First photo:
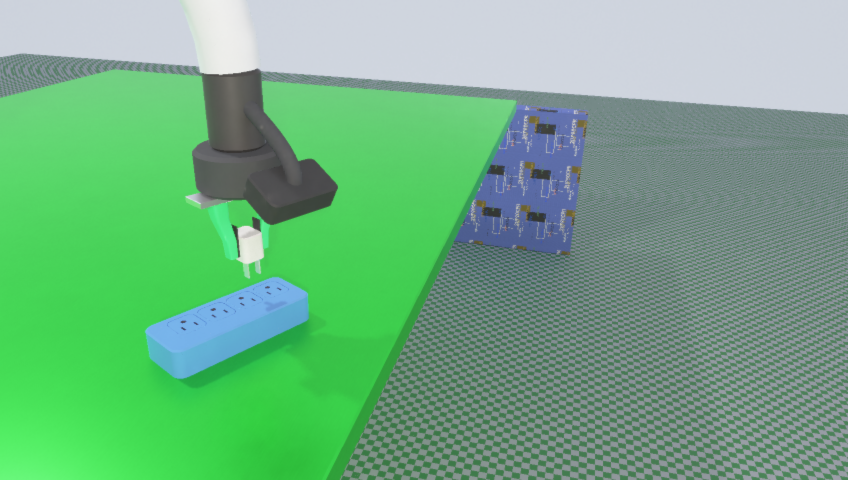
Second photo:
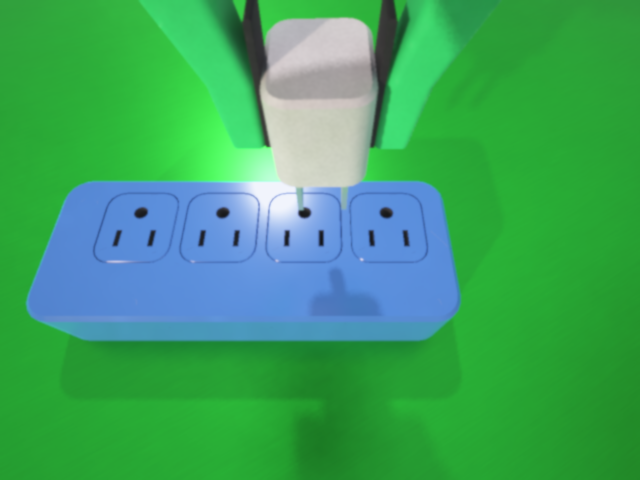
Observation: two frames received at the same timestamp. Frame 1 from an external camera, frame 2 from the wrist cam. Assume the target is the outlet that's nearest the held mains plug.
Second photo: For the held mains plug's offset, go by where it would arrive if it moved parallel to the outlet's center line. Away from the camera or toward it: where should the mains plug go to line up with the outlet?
Away from it

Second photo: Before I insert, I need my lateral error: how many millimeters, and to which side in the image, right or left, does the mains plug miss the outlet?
6.5 mm, right
